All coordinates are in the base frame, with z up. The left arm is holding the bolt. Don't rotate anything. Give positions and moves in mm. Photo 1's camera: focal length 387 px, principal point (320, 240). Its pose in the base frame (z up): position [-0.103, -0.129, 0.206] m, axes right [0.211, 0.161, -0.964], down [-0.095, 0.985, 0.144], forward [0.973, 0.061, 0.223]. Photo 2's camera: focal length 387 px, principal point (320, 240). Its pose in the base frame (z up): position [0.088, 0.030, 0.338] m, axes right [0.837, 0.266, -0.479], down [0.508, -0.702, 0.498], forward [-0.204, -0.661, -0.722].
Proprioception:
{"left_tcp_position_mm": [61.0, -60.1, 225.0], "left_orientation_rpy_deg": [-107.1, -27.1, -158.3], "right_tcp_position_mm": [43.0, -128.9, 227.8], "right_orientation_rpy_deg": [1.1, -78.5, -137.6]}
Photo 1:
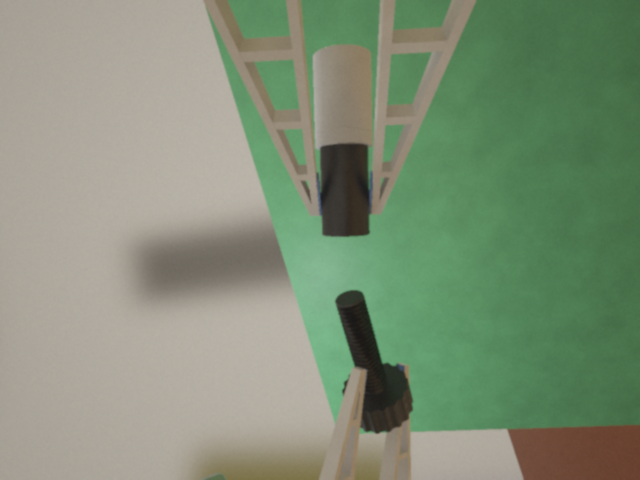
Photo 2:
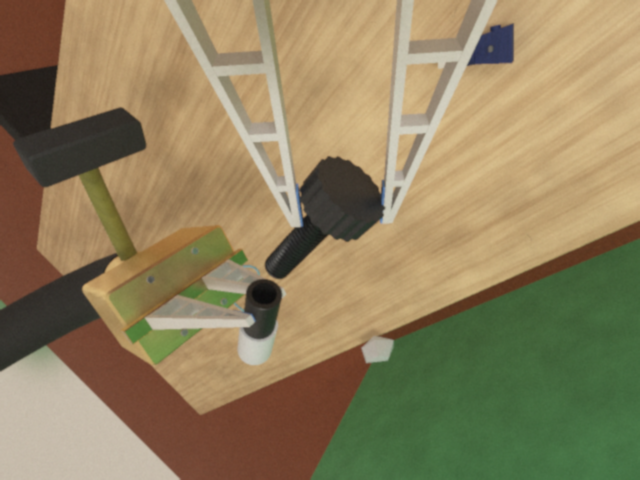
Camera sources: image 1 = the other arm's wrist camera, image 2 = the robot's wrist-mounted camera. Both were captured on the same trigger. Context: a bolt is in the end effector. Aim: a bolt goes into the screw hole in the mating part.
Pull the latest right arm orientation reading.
[1.1, -78.5, -137.6]
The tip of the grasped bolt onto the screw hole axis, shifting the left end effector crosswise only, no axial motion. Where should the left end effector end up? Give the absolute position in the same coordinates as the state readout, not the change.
[57.6, -60.1, 225.2]
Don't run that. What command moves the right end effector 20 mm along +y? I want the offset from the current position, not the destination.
[0.0, 20.0, 0.0]
